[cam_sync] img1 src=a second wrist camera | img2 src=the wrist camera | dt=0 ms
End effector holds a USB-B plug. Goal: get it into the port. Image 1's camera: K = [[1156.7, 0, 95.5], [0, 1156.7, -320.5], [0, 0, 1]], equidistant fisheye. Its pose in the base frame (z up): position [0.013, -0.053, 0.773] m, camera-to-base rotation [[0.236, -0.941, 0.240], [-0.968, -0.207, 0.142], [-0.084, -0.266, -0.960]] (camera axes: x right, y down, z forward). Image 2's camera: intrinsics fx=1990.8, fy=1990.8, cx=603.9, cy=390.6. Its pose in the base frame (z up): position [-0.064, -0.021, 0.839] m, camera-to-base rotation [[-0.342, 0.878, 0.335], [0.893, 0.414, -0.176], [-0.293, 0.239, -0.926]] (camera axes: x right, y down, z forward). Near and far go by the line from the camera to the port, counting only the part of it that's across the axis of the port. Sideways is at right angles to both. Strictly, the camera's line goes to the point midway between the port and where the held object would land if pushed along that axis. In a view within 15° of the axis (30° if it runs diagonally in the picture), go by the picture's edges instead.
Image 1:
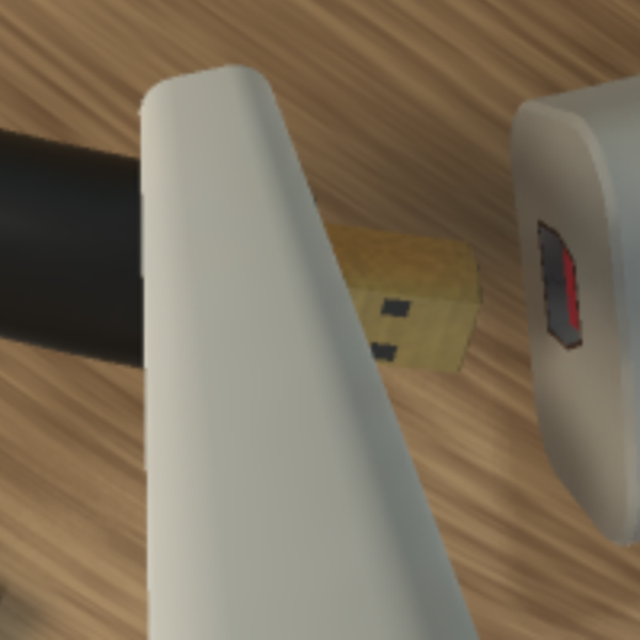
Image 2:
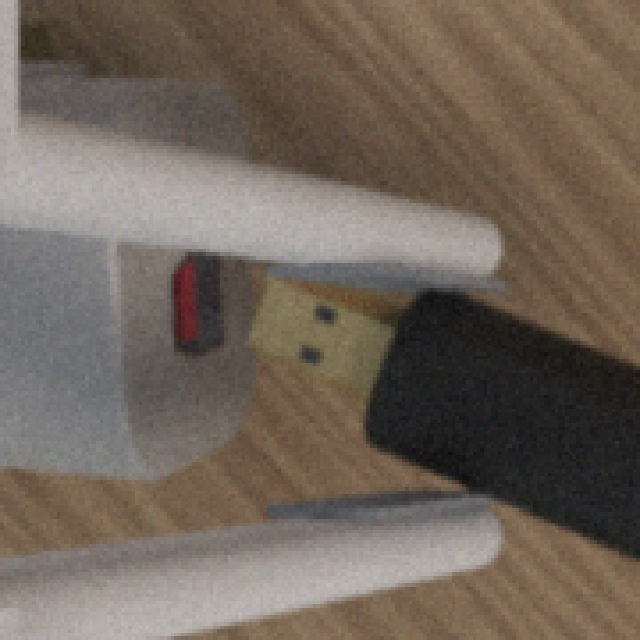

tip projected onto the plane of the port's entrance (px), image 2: [193, 304]
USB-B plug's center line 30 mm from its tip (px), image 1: [35, 241]
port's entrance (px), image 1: [560, 289]
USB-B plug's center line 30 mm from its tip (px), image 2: [603, 448]
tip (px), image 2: [271, 309]
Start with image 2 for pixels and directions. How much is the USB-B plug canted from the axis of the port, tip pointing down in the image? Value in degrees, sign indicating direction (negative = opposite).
-18
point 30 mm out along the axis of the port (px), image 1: [134, 361]
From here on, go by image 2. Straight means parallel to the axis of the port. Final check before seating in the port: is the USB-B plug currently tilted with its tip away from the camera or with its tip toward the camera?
It is tilted with its tip 5° toward the camera.
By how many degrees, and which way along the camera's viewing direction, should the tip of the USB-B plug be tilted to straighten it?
5° away from the camera
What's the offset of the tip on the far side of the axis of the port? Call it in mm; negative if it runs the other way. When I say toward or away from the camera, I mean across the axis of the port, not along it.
-1
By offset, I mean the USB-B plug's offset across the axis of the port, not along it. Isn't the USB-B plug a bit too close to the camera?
Yes
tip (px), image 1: [463, 313]
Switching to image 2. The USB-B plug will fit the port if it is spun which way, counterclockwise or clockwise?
counterclockwise
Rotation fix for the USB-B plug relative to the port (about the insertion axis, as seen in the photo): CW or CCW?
CCW
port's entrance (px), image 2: [197, 302]
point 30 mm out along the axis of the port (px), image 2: [535, 325]
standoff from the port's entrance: 7 mm
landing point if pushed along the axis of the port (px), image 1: [563, 291]
